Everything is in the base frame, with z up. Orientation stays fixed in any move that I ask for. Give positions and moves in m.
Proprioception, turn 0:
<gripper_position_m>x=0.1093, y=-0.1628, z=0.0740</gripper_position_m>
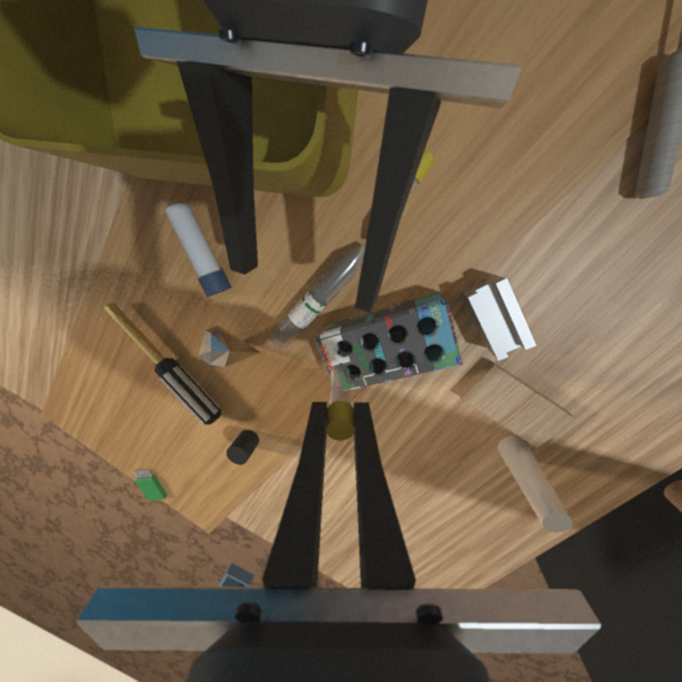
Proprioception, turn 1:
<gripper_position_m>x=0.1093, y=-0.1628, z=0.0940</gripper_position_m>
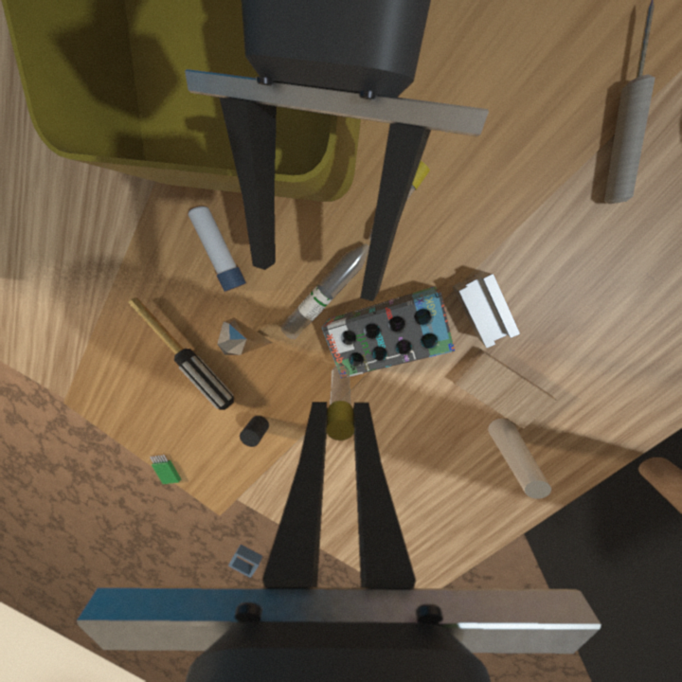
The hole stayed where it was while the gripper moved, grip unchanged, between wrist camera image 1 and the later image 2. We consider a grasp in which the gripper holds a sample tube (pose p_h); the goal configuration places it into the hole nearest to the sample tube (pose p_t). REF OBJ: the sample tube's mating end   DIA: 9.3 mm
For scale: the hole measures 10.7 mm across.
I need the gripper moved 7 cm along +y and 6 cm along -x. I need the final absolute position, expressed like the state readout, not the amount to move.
x=0.0493, y=-0.0928, z=0.0940
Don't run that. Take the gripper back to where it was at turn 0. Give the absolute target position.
x=0.1093, y=-0.1628, z=0.0740
